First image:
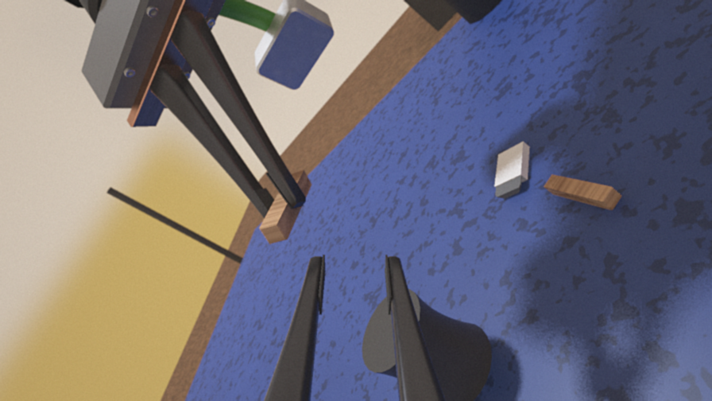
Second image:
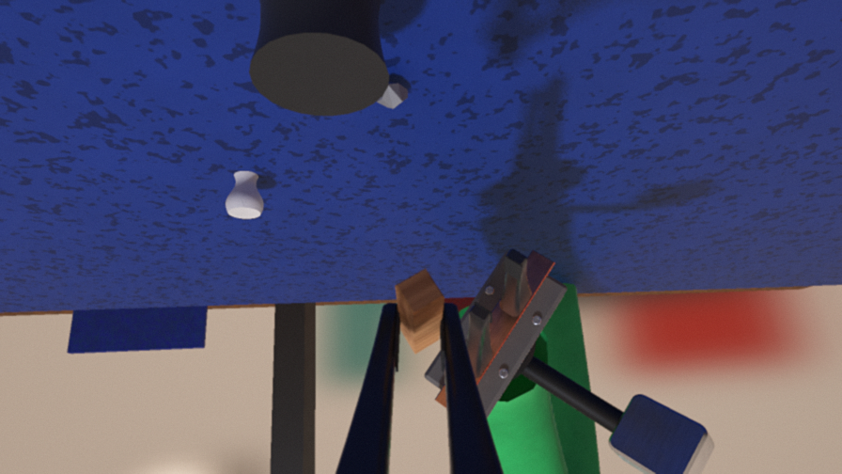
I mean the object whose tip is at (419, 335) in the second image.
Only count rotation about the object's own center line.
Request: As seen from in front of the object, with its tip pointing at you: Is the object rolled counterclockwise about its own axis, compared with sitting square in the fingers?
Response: No

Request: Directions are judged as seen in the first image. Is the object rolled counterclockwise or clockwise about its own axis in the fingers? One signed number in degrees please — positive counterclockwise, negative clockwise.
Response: -31

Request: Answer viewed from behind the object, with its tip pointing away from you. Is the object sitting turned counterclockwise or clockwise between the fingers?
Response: Counterclockwise
